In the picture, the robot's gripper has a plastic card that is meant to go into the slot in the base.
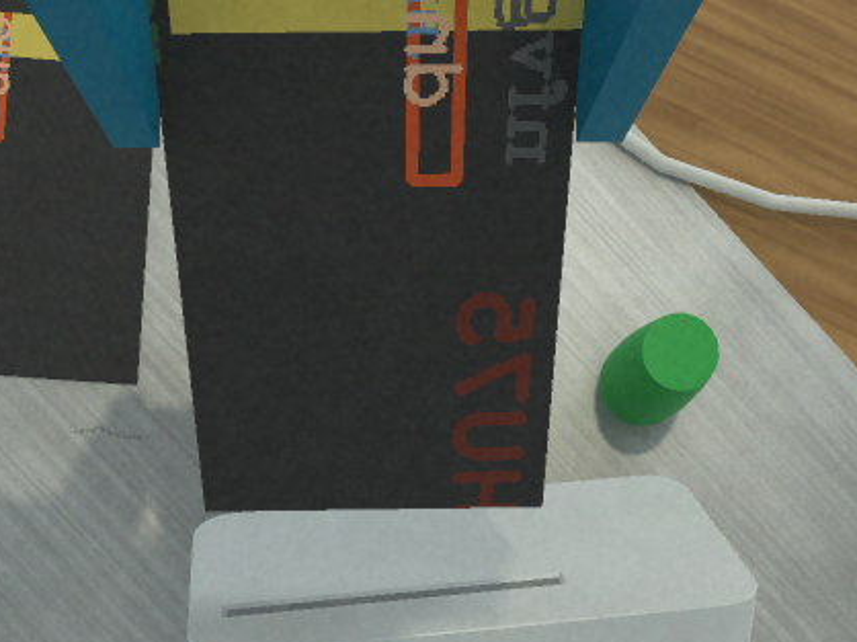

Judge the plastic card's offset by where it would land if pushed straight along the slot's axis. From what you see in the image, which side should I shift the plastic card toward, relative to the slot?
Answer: The right
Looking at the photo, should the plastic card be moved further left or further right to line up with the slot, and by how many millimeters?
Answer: Further right, 2.5 mm
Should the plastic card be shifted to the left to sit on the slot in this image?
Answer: No
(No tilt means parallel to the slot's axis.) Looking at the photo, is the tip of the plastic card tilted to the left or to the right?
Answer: To the left.
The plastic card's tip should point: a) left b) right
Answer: b
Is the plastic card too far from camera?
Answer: Yes
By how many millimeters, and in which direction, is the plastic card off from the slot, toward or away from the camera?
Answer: 2.3 mm away from the camera
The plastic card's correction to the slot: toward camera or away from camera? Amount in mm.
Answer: Toward camera, 2.3 mm.
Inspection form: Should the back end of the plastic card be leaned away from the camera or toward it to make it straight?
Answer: The back end should be leaned 4° away from the camera.
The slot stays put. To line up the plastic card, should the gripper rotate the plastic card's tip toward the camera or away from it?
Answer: Rotate the tip 4° toward the camera.
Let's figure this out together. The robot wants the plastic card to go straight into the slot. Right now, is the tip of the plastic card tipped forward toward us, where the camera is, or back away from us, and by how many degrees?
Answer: Back away from us, 4 degrees.
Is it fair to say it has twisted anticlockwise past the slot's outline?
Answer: No
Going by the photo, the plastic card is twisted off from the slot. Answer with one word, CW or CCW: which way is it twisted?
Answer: CW
